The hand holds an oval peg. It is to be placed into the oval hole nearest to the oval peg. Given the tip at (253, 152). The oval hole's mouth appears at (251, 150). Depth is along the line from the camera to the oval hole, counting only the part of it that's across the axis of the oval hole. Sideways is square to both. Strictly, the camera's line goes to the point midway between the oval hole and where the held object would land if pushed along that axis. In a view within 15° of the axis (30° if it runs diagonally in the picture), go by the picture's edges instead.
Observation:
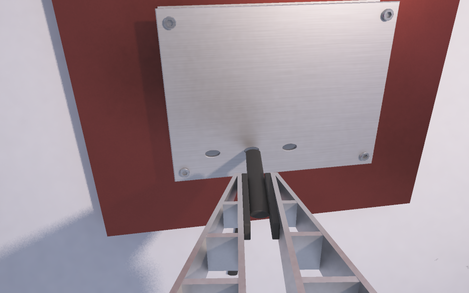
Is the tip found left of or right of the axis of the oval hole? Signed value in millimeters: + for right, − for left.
0.3
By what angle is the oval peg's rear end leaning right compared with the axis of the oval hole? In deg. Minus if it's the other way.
-8
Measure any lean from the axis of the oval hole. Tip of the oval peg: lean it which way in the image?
Left
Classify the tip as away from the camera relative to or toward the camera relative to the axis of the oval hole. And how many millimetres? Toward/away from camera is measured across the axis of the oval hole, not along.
0.8 mm toward
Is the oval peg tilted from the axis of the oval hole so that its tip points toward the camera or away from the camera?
Away
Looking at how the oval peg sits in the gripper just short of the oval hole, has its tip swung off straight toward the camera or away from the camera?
Its tip has swung 4° away from the camera.
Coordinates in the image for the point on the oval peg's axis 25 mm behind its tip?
(255, 177)
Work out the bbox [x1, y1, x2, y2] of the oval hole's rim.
[244, 147, 258, 153]
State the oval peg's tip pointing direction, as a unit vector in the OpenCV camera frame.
[0.00, -0.42, 0.91]
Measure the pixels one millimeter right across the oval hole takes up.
2.0
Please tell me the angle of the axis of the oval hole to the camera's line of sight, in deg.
28
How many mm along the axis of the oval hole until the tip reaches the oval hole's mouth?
3.6 mm
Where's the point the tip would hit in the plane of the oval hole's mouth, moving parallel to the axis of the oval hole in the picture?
(251, 149)
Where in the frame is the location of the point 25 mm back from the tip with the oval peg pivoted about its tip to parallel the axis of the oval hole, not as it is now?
(264, 177)
